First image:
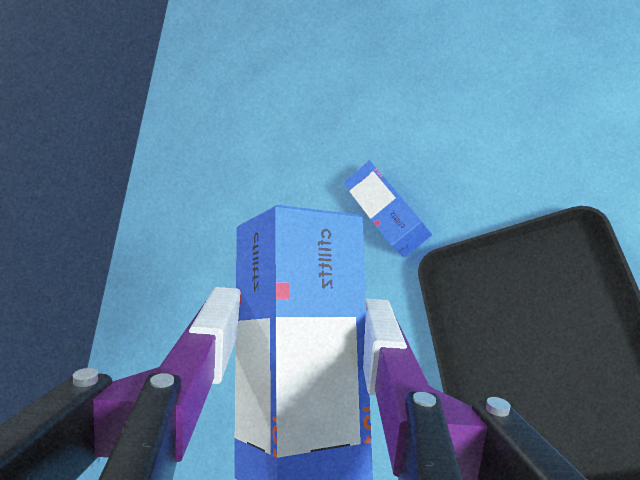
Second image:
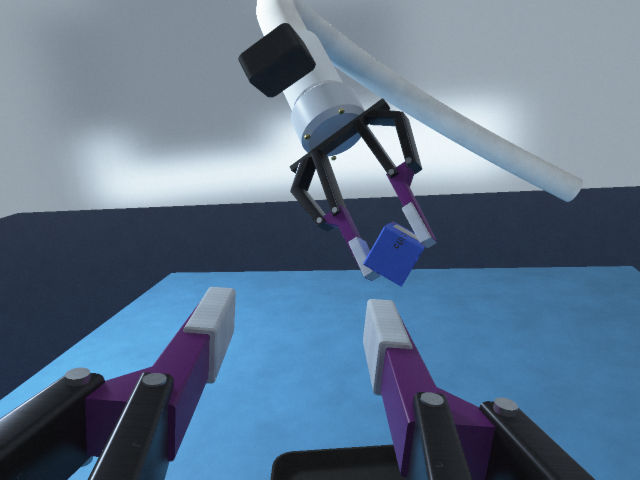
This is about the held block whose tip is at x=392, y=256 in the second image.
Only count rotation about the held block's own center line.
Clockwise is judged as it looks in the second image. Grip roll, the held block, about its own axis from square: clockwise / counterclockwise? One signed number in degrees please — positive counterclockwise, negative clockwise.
28.1
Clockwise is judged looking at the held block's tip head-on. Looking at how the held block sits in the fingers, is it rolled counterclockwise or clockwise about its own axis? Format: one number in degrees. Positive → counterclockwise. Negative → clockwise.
28.1
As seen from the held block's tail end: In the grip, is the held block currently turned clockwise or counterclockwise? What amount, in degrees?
clockwise, 28.1°
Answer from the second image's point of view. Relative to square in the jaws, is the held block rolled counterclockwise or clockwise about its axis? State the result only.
counterclockwise
